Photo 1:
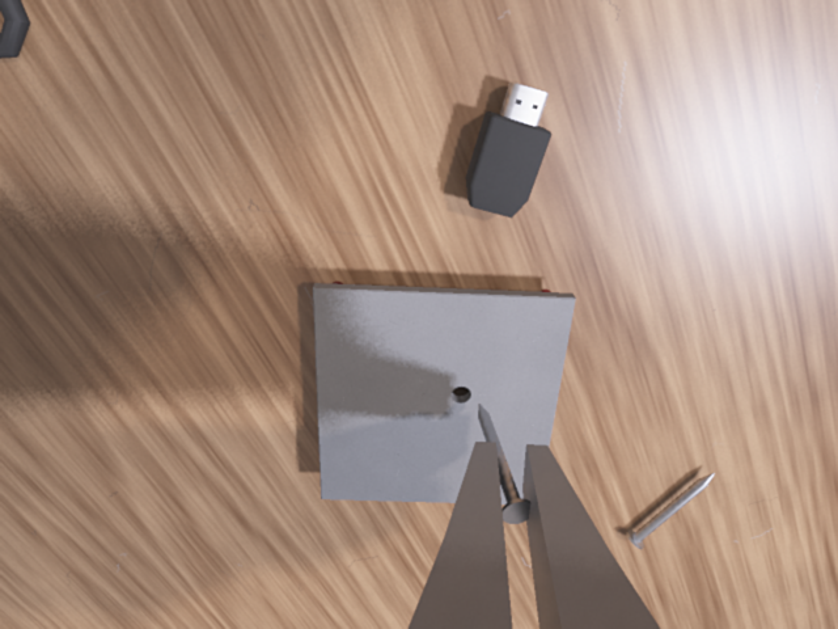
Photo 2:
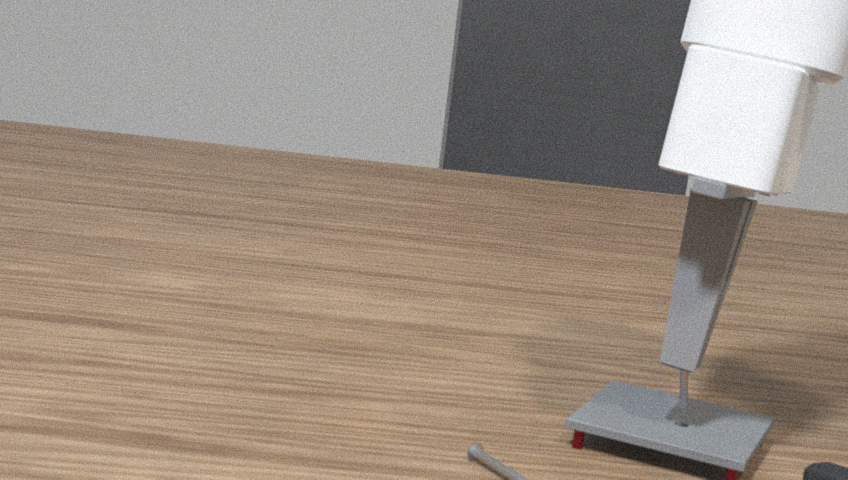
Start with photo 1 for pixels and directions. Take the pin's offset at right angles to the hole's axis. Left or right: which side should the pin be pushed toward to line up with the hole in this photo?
left
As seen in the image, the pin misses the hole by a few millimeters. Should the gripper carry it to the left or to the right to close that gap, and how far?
To the left, 5 mm
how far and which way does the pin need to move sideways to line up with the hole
5 mm left
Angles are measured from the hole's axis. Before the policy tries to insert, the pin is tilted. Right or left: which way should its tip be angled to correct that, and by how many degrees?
Right, 6 degrees
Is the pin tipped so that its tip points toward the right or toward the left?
Its tip points toward the left.
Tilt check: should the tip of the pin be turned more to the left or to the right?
right
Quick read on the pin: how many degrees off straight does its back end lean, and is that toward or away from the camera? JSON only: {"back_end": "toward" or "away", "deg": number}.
{"back_end": "away", "deg": 8}
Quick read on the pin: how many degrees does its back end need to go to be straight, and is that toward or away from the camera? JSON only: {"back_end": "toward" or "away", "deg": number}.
{"back_end": "toward", "deg": 8}
